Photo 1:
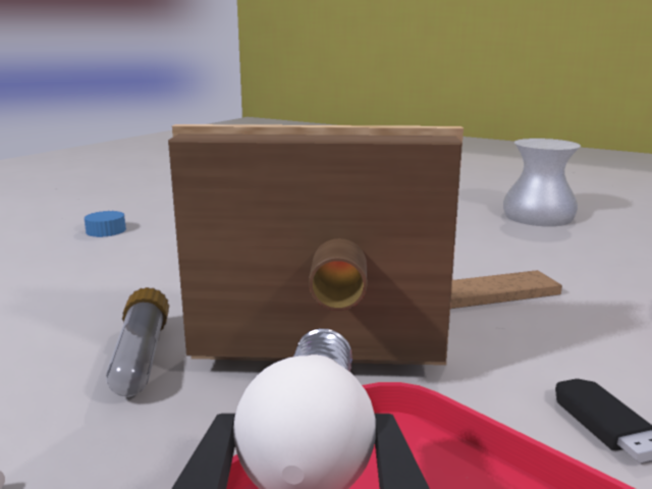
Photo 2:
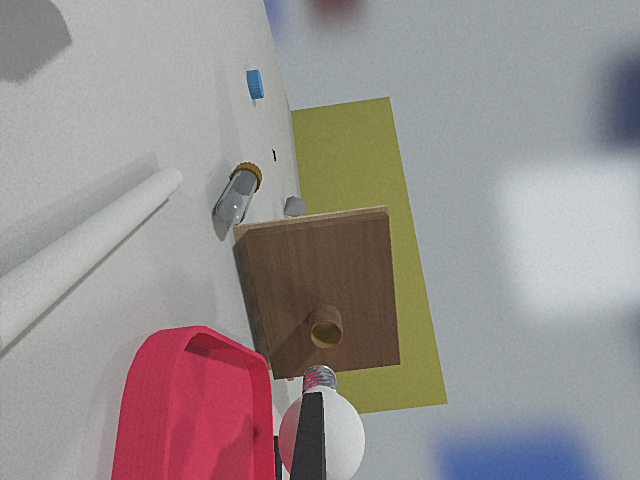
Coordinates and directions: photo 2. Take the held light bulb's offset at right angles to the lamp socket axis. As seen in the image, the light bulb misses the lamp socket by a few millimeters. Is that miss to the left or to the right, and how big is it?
To the left, 4.4 mm
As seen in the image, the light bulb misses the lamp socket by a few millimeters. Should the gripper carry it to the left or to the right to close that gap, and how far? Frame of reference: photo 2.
To the right, 4.4 mm
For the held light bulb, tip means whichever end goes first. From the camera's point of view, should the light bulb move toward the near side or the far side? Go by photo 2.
Toward the far side.
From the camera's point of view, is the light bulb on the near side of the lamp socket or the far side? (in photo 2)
The near side.
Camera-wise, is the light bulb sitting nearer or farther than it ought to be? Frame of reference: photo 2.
nearer
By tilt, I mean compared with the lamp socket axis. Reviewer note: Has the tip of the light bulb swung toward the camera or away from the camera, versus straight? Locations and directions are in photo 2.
The tip has swung 4° away from the camera.
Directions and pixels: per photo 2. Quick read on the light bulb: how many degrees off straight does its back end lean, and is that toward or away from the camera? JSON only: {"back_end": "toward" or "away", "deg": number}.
{"back_end": "toward", "deg": 4}
